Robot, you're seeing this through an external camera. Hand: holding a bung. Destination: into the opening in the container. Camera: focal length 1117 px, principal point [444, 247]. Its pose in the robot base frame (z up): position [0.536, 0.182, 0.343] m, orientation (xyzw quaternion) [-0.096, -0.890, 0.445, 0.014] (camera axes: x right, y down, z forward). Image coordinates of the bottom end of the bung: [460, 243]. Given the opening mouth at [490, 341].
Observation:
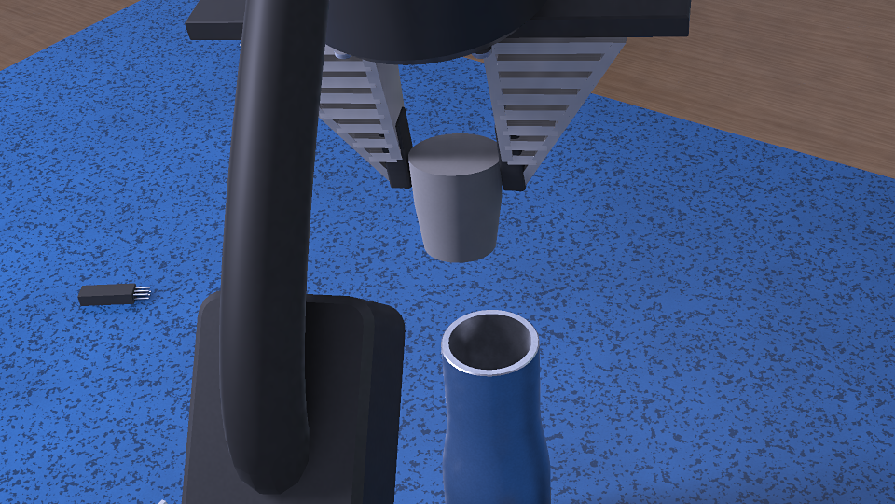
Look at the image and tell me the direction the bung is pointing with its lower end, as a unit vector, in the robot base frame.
[0.03, 0.10, -0.99]

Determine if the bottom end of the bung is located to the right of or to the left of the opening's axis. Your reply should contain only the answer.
left

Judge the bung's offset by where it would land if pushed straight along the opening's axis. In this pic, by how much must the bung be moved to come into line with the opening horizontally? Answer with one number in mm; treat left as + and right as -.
-7 mm

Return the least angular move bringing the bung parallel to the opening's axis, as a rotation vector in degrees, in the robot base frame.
[-6, 2, 0]

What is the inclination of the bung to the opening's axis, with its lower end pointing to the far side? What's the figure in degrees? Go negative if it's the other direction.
-6

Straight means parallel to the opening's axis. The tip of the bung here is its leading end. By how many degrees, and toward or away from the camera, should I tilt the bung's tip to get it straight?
6 degrees, away from the camera.

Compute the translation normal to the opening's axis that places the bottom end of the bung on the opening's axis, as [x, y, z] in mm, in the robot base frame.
[-7.0, 2.6, 0.0]

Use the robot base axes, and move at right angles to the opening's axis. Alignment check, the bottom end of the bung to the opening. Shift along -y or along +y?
+y

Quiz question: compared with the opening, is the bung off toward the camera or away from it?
Away from it

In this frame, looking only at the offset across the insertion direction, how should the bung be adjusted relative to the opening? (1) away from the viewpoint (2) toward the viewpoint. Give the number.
2
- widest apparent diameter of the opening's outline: 83 px
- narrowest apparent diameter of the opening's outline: 56 px
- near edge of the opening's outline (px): [492, 369]
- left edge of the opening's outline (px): [448, 343]
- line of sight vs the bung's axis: 59 degrees
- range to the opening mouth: 35.4 cm
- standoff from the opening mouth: 38 mm
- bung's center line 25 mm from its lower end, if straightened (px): [455, 173]
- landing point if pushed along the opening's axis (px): [466, 339]
